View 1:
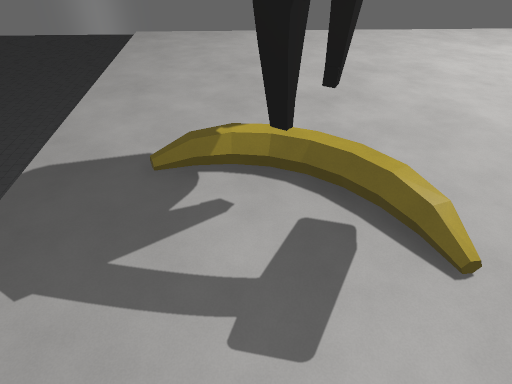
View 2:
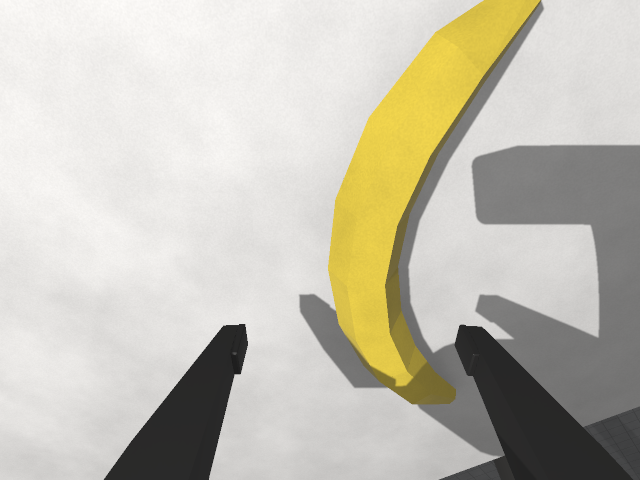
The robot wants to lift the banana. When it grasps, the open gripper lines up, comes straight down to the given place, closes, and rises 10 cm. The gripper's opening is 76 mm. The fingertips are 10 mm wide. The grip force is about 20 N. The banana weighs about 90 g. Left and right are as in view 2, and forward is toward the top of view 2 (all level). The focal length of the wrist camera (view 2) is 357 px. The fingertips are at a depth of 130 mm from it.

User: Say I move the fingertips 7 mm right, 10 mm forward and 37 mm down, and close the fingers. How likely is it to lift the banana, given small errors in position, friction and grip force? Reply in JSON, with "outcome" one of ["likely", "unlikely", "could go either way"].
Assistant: {"outcome": "likely"}

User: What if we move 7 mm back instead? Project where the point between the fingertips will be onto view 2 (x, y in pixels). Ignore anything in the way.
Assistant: [350, 348]

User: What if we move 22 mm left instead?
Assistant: [292, 333]

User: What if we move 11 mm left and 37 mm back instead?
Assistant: [321, 400]

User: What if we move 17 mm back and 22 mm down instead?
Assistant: [346, 325]

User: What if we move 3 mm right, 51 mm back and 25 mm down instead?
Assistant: [350, 373]

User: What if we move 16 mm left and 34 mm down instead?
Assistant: [310, 279]
